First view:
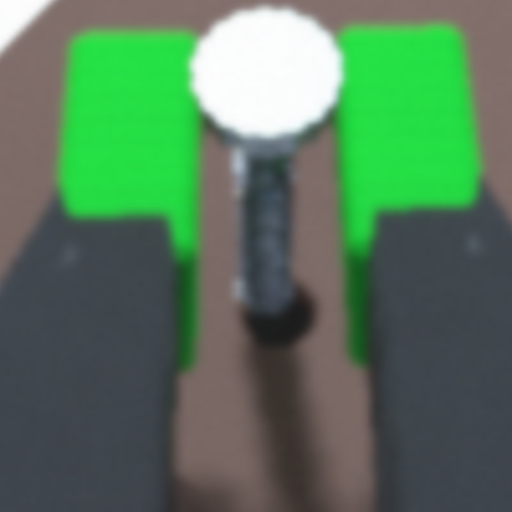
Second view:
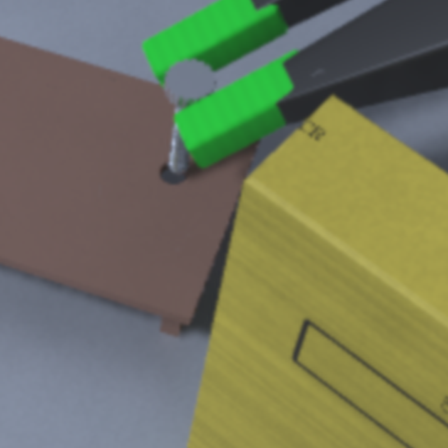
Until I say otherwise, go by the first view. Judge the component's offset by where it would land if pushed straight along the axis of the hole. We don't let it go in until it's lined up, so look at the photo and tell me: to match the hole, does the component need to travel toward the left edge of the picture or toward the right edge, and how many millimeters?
Toward the right edge, 0.8 mm
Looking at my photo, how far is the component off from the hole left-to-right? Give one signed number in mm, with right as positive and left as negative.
-0.8 mm
